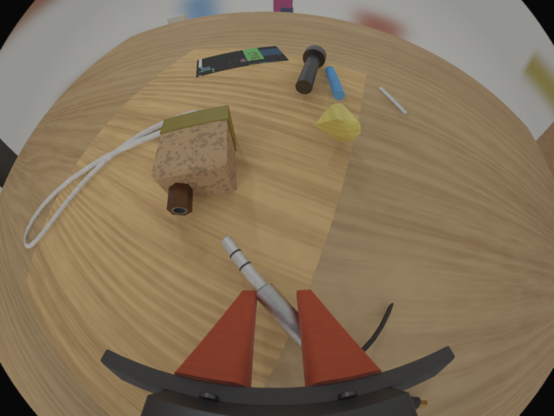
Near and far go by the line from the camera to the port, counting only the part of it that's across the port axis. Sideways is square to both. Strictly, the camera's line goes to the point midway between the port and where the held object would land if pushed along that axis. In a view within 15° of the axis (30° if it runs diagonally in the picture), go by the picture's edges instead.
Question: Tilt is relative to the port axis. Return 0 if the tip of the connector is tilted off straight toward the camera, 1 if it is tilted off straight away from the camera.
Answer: 1
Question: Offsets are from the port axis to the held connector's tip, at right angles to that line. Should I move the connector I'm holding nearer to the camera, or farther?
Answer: I should move it farther.
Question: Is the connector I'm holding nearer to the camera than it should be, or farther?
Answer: It's nearer than it should be.
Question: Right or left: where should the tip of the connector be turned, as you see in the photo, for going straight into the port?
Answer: right
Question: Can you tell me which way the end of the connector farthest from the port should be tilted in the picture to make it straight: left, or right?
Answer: Left
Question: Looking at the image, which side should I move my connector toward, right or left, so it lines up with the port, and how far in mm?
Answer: Left, 23.6 mm
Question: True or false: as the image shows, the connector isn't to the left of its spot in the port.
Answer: True
